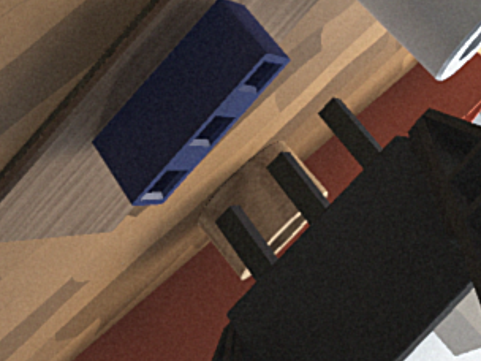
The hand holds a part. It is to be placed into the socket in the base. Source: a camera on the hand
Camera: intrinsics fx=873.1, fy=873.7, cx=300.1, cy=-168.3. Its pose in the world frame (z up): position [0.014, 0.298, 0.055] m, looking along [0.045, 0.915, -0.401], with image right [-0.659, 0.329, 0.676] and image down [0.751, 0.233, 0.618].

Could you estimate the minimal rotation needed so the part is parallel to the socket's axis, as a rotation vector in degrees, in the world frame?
[2, -1, 0]

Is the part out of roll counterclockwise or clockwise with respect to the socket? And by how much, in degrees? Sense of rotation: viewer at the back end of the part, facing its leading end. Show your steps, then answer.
Across its leading end, its midline runs from [219, 221] to [336, 98]
Matched to the socket, that would run from [221, 221] to [335, 97]
So it's rolled about 3° clockwise
Answer: 3° clockwise

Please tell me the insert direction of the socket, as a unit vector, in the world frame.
[0.00, 0.16, -0.99]

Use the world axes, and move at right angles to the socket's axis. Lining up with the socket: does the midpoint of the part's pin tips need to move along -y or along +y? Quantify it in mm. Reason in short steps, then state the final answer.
Move right ≈ -5.4 mm, along [-0.93, 0.35, 0.06]
Move to the far side ≈ -2.5 mm, along [0.36, 0.92, 0.15]
y: -5.4 × 0.35 + -2.5 × 0.92 = -4.2 mm
Answer: 4.2 mm -y

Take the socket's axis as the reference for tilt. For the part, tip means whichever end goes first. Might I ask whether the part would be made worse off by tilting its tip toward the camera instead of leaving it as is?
Yes

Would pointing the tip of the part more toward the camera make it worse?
Yes

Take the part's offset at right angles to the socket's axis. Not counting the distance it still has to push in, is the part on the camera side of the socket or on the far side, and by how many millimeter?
On the far side, 2.5 mm.

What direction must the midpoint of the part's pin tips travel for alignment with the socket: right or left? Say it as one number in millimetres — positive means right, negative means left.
-5.4

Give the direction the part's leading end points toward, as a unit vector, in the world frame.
[-0.02, 0.12, -0.99]

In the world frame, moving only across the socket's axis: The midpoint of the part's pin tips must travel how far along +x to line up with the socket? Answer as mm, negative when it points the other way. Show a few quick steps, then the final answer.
Move right ≈ -5.4 mm, along [-0.93, 0.35, 0.06]
Move to the far side ≈ -2.5 mm, along [0.36, 0.92, 0.15]
x: -5.4 × -0.93 + -2.5 × 0.36 = 4.1 mm
Answer: +4.1

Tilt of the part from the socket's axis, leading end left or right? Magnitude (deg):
0°

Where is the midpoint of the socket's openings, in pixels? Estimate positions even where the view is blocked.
[212, 131]

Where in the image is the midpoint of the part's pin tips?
[277, 159]

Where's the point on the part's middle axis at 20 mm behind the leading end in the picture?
[359, 264]

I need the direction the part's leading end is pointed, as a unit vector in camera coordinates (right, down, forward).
[-0.62, -0.60, 0.50]

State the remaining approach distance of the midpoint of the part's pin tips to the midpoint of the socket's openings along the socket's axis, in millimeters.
9.9 mm

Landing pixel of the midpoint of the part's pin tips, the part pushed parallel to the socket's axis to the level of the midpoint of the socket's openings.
[242, 113]

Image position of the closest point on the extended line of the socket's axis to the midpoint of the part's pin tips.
[248, 178]
